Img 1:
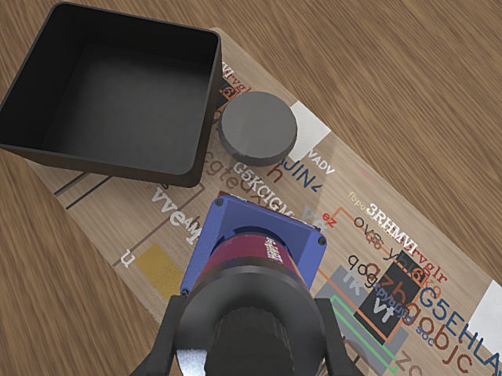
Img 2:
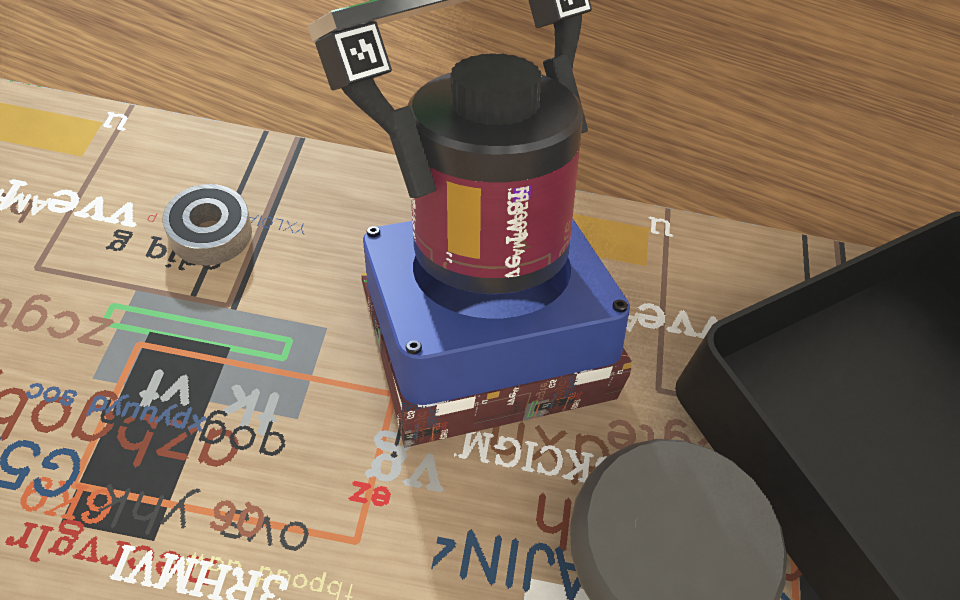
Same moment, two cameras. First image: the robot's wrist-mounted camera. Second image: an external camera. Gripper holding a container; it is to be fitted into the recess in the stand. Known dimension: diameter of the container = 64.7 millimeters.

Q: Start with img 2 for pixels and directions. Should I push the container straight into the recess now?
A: Yes. It's lined up and straight, so slide it straight in.

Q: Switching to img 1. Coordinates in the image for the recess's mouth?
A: (250, 268)

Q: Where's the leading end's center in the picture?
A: (250, 274)

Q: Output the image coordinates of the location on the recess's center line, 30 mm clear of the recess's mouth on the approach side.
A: (250, 288)

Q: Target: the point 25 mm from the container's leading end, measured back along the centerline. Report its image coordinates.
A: (250, 292)

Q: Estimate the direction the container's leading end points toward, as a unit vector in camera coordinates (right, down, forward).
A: [0.01, -0.02, 1.00]

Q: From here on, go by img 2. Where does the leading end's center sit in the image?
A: (491, 247)

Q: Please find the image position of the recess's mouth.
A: (491, 265)

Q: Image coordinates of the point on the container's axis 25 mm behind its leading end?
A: (492, 197)

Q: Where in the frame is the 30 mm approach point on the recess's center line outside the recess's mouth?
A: (493, 206)

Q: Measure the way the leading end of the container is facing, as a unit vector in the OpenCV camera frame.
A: [-0.01, 0.76, 0.65]

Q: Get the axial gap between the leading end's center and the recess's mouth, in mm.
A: 9.3

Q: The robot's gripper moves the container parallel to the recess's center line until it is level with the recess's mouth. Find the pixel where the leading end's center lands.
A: (491, 264)

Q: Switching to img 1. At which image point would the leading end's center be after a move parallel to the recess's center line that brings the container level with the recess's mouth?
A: (250, 269)

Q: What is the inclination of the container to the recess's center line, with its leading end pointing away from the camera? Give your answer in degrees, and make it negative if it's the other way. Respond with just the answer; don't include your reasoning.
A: 0
